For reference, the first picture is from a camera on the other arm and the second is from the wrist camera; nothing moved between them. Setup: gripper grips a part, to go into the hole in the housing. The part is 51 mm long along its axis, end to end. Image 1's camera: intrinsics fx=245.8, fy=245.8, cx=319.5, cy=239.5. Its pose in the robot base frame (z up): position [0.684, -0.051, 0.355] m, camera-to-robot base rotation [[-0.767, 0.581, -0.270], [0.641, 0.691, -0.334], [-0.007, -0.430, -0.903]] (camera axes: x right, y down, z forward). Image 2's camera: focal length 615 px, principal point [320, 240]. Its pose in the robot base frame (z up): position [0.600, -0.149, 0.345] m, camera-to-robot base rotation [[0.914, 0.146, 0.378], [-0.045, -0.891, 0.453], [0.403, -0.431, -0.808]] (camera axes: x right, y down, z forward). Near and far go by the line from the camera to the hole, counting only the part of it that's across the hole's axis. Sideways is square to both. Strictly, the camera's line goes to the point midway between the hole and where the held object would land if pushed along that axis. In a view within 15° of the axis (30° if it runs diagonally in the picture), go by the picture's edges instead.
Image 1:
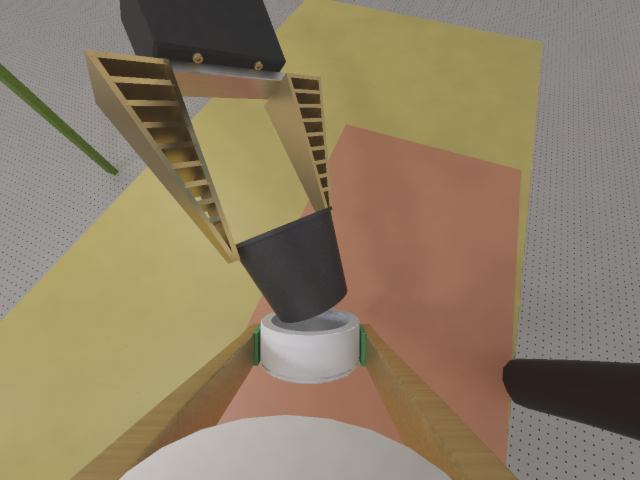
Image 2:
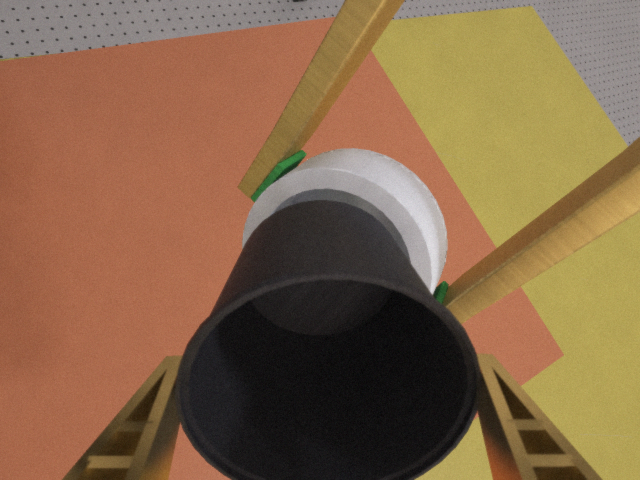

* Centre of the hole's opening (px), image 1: [310, 318]
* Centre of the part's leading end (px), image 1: [313, 301]
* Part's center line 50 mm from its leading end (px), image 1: [281, 227]
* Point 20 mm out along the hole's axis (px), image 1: [310, 286]
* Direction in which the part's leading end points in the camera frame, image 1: [0.37, 0.92, 0.11]
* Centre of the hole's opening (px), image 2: [332, 266]
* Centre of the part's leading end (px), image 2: [320, 272]
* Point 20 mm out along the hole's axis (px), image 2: [307, 295]
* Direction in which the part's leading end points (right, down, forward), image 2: [-0.04, -0.50, 0.87]
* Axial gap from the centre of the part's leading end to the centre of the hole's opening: 11.0 mm
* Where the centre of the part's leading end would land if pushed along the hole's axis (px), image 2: [333, 257]
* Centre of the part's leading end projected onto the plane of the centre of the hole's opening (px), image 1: [313, 319]

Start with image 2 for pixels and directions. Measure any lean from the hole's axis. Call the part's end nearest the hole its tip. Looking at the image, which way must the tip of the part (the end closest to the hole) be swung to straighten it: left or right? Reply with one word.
right

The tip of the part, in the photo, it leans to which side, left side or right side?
left

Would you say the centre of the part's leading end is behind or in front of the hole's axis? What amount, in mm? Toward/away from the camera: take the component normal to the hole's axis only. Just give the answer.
In front, 2.6 mm

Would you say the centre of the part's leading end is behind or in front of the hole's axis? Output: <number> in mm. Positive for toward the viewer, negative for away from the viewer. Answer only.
2.6

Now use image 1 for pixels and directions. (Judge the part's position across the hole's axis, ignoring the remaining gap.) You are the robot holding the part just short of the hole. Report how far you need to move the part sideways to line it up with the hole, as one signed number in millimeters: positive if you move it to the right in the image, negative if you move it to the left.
-1.6 mm

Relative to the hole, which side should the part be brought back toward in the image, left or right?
Left
